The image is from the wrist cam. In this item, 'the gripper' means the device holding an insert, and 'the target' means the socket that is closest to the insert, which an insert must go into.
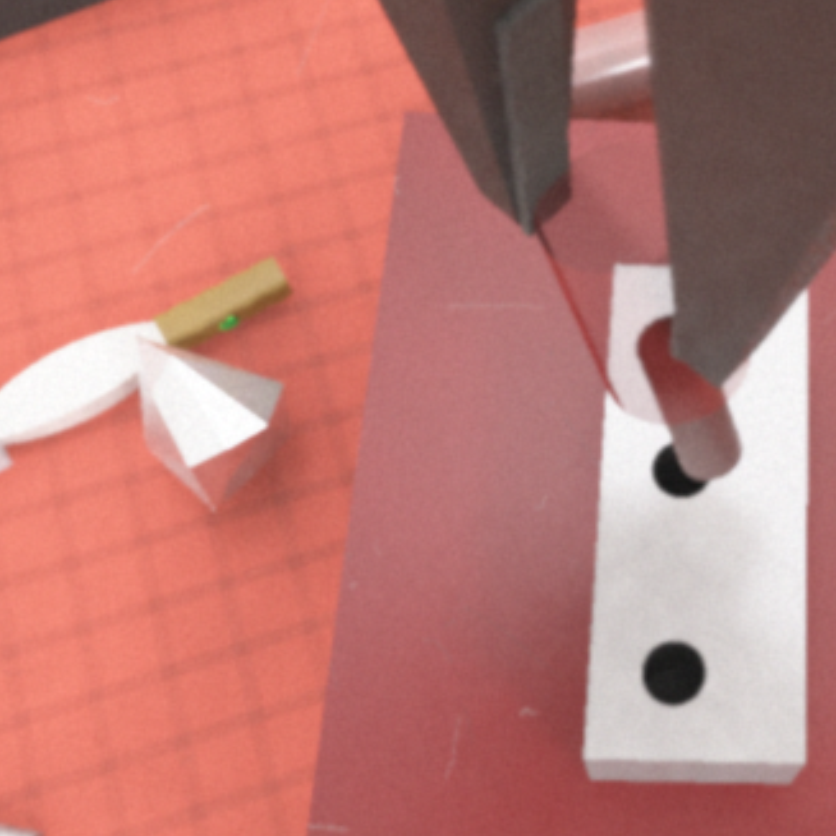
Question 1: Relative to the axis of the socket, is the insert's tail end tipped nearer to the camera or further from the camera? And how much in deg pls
further, 11.9°
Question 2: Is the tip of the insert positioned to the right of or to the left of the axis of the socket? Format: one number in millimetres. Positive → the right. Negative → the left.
3.0
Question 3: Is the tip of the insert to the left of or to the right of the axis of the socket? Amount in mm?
right, 3.0 mm
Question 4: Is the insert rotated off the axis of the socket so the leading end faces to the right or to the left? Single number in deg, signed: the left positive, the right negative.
-14.3
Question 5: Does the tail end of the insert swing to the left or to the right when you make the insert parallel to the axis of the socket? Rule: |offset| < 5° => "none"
right
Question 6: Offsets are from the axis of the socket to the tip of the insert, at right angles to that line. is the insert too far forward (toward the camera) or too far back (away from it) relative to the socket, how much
too far forward, 2.2 mm
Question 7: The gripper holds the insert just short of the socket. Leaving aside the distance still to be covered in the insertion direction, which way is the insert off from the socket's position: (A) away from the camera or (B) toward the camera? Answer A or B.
B
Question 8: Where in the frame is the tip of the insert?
x=712, y=453
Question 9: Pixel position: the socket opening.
x=681, y=469
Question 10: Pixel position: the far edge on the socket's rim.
x=684, y=440
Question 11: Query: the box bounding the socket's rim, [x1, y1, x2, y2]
[651, 440, 712, 498]
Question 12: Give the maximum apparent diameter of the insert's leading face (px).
65 px
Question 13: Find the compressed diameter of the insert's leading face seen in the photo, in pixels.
54 px
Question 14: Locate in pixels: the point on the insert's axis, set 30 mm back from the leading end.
x=644, y=274
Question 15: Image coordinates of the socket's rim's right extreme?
x=712, y=471
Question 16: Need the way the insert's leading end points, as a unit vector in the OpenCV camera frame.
[0.16, 0.59, 0.79]
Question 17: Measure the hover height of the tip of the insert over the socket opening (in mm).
12.8 mm
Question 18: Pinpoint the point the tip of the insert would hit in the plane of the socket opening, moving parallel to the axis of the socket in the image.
x=707, y=490
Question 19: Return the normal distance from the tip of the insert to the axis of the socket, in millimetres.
3.8 mm
